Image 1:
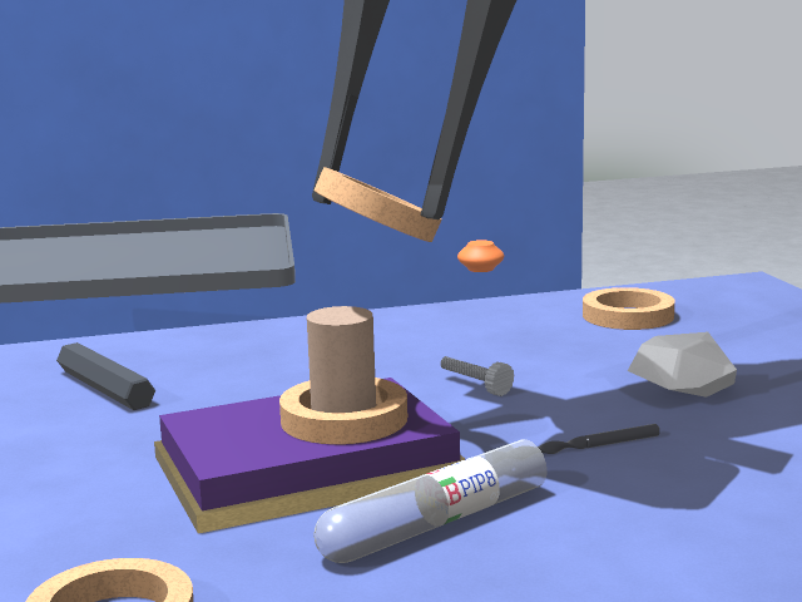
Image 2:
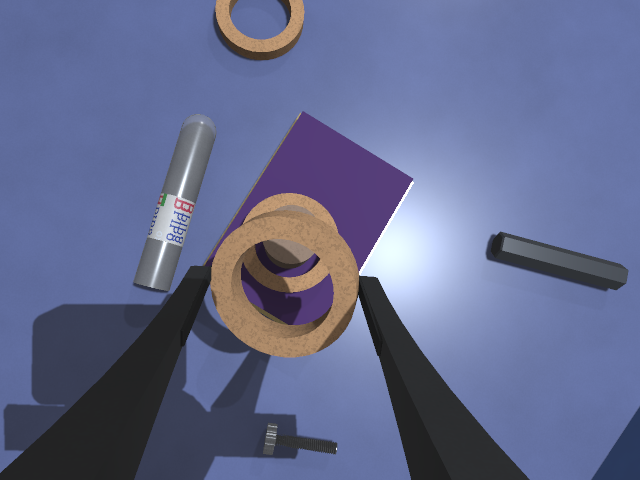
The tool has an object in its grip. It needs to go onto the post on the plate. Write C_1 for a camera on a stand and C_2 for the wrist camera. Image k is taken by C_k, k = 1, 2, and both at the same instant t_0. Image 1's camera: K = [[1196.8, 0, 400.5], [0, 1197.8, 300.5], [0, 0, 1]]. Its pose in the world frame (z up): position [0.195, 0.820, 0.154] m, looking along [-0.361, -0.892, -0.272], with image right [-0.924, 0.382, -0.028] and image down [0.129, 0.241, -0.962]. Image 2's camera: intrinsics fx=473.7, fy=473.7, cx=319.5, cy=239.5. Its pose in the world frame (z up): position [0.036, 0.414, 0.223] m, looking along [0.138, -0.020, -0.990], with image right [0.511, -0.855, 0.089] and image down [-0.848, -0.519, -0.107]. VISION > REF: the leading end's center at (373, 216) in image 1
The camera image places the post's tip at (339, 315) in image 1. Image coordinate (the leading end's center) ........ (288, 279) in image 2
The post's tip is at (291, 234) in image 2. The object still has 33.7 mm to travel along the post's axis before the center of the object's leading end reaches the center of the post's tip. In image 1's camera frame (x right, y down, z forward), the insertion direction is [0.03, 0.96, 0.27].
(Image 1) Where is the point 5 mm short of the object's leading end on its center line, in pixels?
(378, 203)

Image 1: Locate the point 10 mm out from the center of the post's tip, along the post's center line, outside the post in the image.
(338, 289)

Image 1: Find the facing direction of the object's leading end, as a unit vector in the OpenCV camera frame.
[-0.40, 0.91, 0.11]

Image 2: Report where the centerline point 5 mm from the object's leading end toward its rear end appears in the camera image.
(284, 284)

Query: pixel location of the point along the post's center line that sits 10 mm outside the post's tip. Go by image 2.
(292, 231)

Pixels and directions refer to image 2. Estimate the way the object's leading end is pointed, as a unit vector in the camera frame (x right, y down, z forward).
[0.18, -0.27, 0.95]

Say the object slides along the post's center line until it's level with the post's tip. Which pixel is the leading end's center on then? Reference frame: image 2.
(286, 281)

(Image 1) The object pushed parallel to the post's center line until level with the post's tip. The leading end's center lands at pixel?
(376, 303)

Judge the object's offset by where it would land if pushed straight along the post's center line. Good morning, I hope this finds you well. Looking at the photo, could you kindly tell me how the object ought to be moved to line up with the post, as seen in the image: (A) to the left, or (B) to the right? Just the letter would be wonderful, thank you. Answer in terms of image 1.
A

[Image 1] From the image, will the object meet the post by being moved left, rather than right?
Yes

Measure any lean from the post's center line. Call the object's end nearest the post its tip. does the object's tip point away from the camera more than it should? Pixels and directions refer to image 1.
no

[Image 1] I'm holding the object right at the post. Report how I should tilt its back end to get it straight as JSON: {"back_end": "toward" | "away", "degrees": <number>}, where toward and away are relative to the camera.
{"back_end": "toward", "degrees": 7.9}

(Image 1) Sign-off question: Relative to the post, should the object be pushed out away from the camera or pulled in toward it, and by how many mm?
In toward the camera, 13.8 mm

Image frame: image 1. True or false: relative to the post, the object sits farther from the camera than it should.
True
